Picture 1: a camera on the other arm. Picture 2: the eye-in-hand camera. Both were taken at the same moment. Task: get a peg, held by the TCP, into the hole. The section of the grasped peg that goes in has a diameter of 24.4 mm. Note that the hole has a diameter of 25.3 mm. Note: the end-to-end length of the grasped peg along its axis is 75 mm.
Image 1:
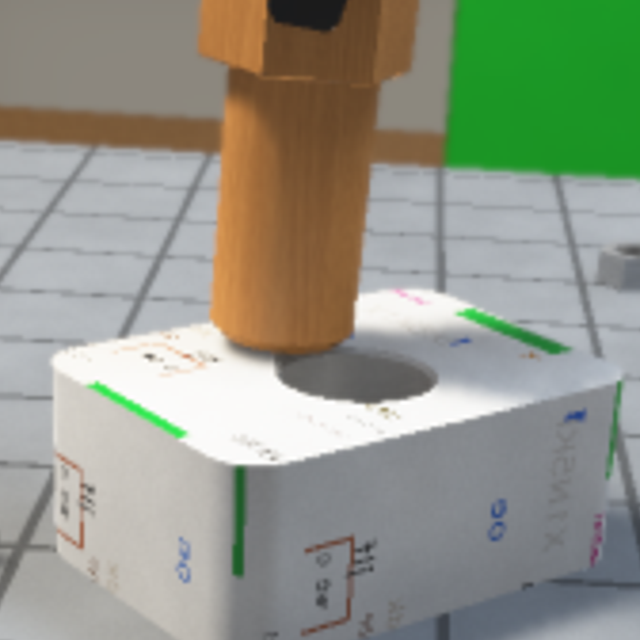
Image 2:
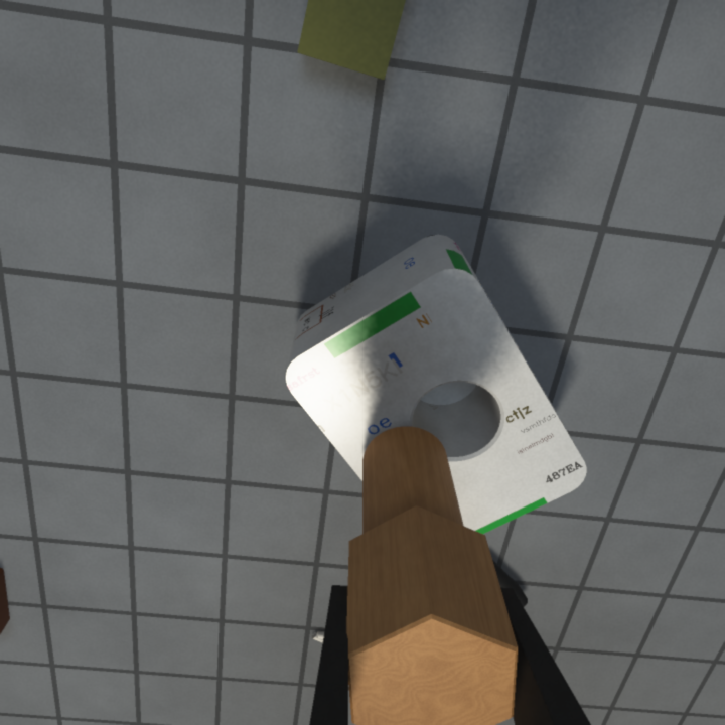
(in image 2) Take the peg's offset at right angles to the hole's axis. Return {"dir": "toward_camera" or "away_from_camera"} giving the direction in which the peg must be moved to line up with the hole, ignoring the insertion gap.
{"dir": "toward_camera"}

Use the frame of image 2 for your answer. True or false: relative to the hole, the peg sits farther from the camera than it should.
True

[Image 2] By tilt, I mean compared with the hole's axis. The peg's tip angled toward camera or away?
away

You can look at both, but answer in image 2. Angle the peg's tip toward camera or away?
toward

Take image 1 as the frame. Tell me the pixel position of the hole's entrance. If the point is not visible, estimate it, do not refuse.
(356, 374)

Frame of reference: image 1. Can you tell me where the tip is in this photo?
(281, 333)

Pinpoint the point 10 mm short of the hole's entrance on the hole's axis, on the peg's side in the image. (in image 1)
(359, 314)

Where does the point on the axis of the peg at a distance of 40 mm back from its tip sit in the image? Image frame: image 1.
(302, 92)

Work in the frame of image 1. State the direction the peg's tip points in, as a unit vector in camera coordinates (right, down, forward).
[-0.10, 0.89, 0.44]

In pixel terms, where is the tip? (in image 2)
(404, 459)

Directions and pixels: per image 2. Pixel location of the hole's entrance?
(456, 422)

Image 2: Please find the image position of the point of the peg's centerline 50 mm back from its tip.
(419, 585)

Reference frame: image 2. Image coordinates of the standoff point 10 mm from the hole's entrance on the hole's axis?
(462, 442)

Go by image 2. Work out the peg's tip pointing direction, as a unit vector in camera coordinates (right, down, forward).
[0.00, -0.40, 0.92]

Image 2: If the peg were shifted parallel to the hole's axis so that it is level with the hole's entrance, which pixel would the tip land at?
(404, 456)

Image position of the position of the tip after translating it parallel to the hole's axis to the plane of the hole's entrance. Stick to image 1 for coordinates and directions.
(280, 343)

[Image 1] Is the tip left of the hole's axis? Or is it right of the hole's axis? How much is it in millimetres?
Left, 12.8 mm

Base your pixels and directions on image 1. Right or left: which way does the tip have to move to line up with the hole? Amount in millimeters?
Right, 12.8 mm

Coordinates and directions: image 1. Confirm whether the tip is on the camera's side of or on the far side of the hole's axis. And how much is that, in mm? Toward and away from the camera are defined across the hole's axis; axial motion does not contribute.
Far side, 13.6 mm
